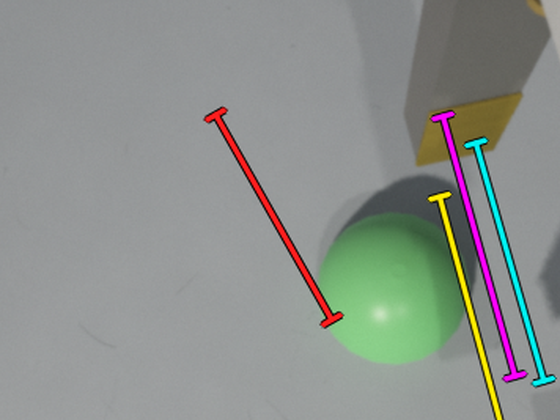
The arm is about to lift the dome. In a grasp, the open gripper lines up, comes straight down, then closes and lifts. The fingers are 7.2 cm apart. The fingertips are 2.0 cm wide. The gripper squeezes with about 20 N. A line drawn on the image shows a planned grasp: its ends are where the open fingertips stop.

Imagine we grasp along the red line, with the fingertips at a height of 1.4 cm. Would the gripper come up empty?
Yes
